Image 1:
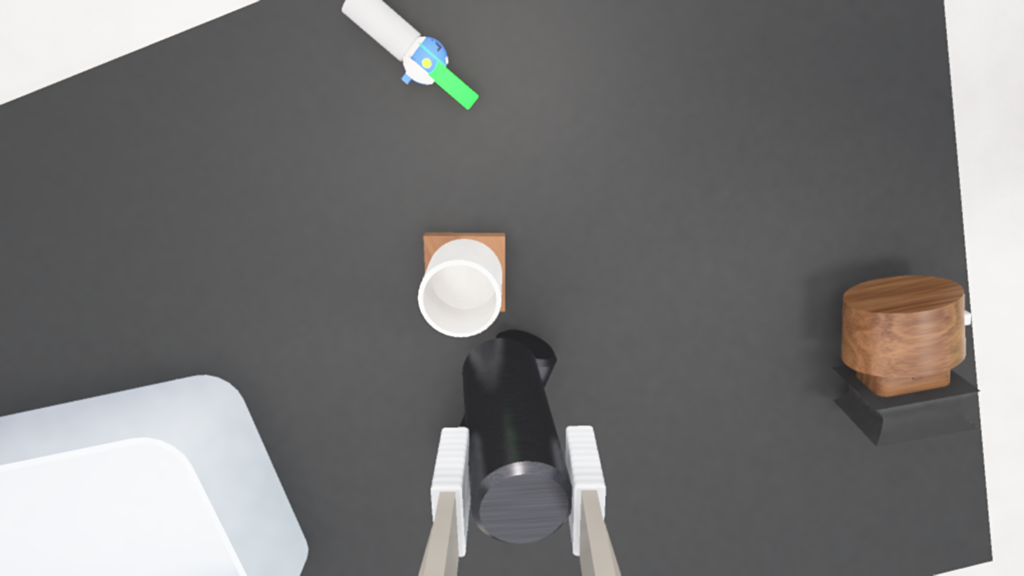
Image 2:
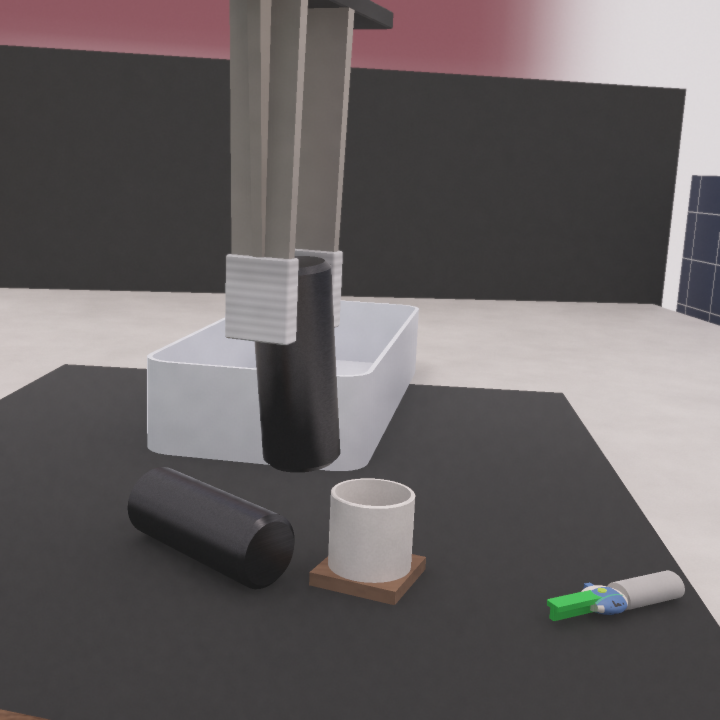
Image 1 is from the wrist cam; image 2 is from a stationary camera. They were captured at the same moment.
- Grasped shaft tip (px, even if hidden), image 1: (499, 368)
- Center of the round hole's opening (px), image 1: (459, 299)
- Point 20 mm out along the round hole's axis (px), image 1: (454, 322)
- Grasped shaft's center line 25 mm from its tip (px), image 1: (506, 409)
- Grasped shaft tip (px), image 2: (302, 459)
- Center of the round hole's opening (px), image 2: (373, 492)
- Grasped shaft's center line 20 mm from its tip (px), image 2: (298, 404)
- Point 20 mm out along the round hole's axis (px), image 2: (375, 437)
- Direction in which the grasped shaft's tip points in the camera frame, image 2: [0.04, 0.96, 0.28]
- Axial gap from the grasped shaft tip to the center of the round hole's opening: 12.6 mm
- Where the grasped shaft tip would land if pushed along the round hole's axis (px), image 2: (300, 494)
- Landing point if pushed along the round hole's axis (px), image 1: (500, 352)
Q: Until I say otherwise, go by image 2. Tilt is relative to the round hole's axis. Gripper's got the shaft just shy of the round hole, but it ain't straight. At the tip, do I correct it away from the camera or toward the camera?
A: Toward
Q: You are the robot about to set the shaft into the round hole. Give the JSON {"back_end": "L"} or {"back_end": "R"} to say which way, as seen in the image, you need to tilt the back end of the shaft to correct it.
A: {"back_end": "R"}
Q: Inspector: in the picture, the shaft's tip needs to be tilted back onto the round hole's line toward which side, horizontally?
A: Left
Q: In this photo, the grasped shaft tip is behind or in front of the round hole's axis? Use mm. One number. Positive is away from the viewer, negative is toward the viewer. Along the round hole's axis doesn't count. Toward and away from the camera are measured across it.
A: -5.0
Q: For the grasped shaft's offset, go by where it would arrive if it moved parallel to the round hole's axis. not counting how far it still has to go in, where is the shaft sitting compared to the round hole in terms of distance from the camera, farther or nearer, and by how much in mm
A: nearer, 5.0 mm
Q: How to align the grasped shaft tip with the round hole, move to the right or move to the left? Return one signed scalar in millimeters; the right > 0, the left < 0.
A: 25.0
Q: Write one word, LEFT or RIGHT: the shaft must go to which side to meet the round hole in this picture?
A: RIGHT
